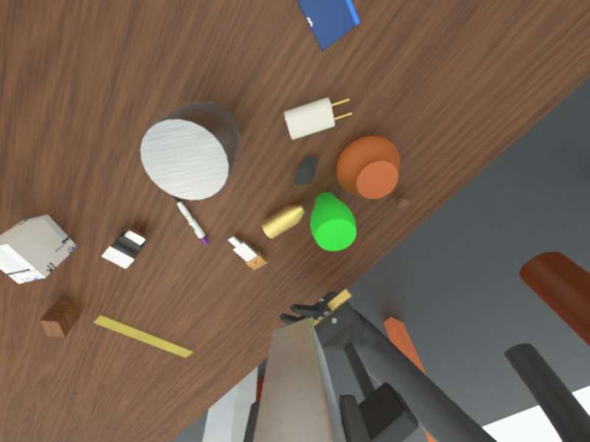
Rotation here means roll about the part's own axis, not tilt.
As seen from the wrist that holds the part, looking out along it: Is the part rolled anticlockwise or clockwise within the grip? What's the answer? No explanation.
Anticlockwise
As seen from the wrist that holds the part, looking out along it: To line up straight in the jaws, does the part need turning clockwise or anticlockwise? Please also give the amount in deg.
Clockwise, 18°
